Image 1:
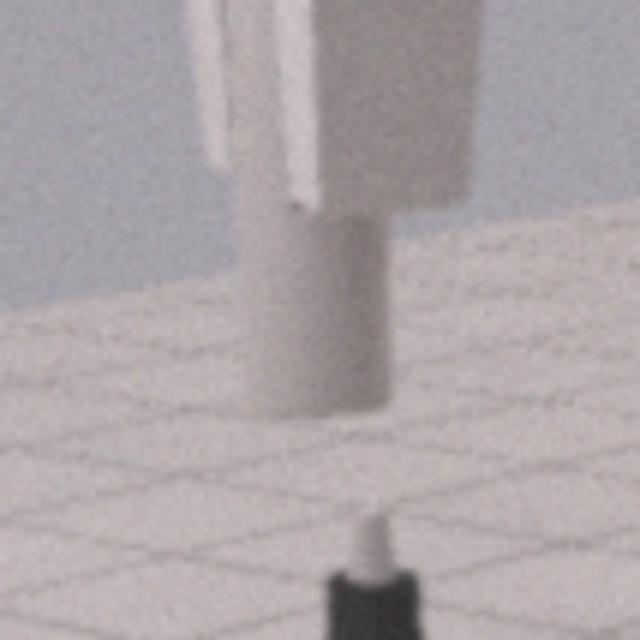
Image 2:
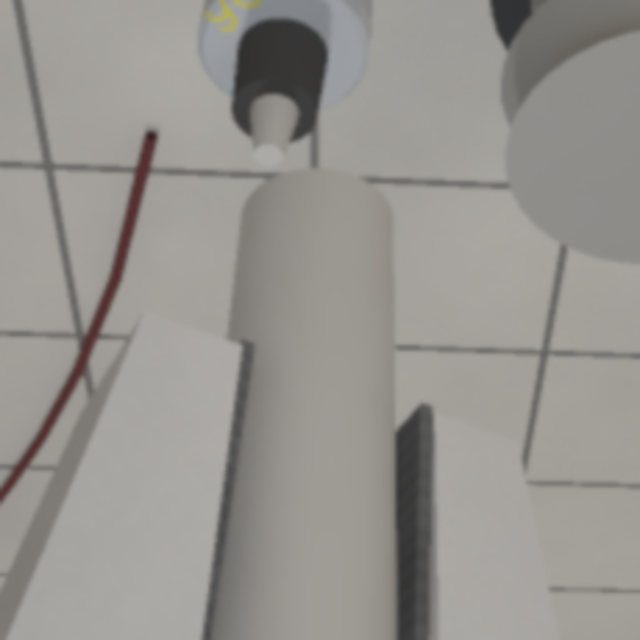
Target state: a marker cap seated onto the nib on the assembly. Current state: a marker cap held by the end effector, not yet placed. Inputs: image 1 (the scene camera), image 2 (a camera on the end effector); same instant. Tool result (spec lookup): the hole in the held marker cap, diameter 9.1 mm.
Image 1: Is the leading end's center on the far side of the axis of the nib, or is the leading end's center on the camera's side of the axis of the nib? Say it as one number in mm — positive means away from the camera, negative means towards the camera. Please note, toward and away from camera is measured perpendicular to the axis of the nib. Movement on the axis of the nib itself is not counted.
+2.6

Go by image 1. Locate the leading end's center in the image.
[320, 406]

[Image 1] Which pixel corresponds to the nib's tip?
[371, 509]

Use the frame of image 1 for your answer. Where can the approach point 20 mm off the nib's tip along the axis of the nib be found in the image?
[364, 243]

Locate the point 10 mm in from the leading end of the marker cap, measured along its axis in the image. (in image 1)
[314, 273]

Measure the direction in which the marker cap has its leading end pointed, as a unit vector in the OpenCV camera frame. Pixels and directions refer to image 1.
[0.04, 0.97, 0.25]

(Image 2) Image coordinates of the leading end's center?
[317, 219]

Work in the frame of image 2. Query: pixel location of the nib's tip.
[268, 155]

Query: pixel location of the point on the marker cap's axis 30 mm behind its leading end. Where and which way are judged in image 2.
[296, 609]

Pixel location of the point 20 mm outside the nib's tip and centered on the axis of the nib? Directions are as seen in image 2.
[238, 361]

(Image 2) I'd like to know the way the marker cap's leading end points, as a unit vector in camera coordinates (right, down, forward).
[-0.04, -0.66, 0.75]

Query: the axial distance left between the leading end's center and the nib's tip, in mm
7.4 mm

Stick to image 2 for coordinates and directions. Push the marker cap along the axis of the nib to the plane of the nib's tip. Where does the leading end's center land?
[324, 151]

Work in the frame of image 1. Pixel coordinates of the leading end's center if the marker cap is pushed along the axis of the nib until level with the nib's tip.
[322, 504]
